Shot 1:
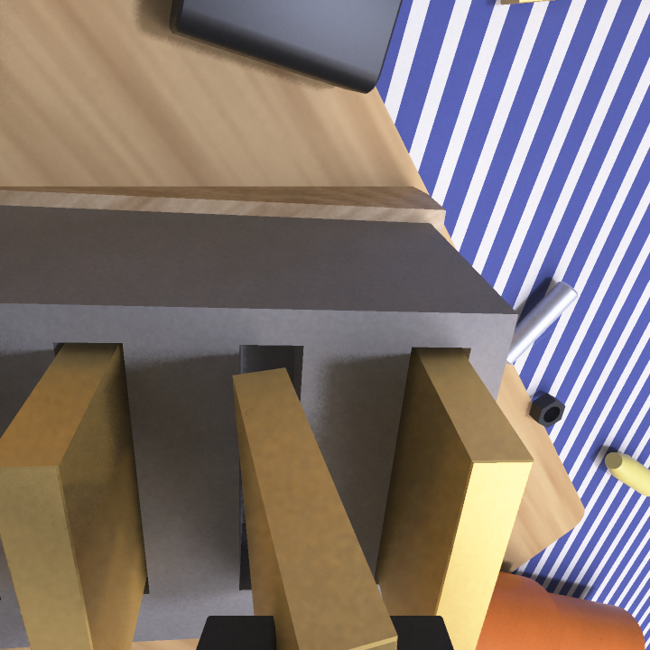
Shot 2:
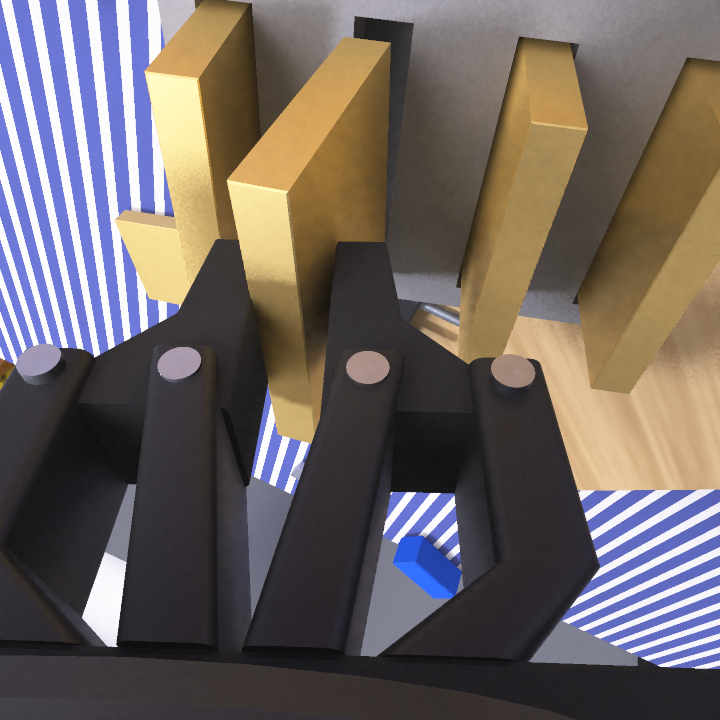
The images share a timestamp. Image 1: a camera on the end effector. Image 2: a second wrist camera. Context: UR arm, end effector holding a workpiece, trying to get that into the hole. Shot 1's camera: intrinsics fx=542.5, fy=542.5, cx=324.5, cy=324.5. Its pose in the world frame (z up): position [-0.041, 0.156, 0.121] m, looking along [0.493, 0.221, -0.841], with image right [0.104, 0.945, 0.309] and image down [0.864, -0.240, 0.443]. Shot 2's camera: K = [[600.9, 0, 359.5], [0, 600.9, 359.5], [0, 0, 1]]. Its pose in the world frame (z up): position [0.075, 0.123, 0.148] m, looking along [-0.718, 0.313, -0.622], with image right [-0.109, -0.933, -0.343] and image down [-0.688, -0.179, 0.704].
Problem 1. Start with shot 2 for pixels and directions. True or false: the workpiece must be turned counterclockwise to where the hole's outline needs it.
False
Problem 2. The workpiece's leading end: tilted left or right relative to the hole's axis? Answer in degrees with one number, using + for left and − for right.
-10
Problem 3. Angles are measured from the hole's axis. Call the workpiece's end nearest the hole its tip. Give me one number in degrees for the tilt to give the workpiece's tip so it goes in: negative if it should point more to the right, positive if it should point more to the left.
+10°
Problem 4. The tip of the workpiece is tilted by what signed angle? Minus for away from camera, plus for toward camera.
+2°
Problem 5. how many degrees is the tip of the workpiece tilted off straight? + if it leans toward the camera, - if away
+2°
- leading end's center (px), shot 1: [267, 507]
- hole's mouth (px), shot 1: [267, 482]
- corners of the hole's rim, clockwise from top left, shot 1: [239, 344], [303, 345], [288, 588], [239, 590]
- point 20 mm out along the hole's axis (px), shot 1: [268, 597]
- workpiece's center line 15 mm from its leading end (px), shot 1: [289, 593]
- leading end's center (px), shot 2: [367, 185]
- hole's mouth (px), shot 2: [371, 169]
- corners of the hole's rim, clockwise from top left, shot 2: [354, 15], [414, 23], [382, 277], [341, 271]
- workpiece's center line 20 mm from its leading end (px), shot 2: [327, 257]
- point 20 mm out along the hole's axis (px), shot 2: [354, 239]
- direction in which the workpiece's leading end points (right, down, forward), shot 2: [0.31, -0.73, 0.62]
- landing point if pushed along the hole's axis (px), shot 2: [371, 169]
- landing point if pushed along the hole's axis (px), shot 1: [267, 483]
